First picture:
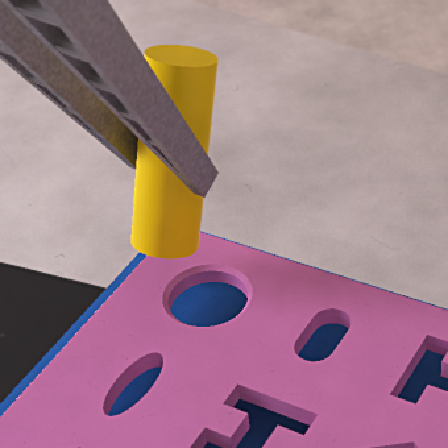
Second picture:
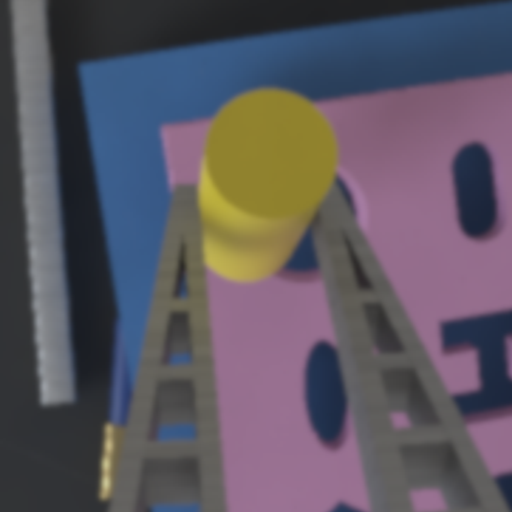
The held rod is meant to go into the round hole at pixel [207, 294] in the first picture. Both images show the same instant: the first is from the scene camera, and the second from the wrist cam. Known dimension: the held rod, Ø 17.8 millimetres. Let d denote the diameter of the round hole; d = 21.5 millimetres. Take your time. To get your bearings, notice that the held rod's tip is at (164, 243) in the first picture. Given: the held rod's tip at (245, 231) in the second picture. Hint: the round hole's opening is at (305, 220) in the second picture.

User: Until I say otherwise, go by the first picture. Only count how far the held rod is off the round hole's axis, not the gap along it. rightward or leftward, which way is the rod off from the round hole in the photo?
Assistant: leftward
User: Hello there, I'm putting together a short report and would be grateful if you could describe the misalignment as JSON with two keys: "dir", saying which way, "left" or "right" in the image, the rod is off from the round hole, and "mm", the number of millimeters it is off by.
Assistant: {"dir": "left", "mm": 8.7}
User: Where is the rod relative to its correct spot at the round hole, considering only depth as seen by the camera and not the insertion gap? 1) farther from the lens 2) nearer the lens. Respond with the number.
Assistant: 1
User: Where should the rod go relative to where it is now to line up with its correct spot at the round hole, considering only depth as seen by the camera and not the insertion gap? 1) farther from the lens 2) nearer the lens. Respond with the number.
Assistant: 2
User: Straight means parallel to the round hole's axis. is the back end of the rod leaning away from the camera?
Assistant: yes
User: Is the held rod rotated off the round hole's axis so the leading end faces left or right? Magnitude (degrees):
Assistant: 14 deg left
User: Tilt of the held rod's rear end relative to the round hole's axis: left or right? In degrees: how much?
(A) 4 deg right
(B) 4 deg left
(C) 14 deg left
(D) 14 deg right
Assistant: D
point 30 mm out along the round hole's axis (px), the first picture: (193, 206)
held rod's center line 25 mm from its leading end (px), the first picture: (172, 154)
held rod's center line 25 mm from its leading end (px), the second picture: (256, 198)
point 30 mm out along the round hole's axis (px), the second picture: (331, 242)
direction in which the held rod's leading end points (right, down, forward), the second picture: [0.03, 0.23, 0.97]
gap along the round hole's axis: 12.4 mm
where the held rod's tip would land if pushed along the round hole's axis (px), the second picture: (239, 222)
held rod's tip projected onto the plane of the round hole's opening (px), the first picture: (171, 278)
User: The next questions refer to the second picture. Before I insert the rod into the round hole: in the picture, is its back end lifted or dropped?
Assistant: Lifted
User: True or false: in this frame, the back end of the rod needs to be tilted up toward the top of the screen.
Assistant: False
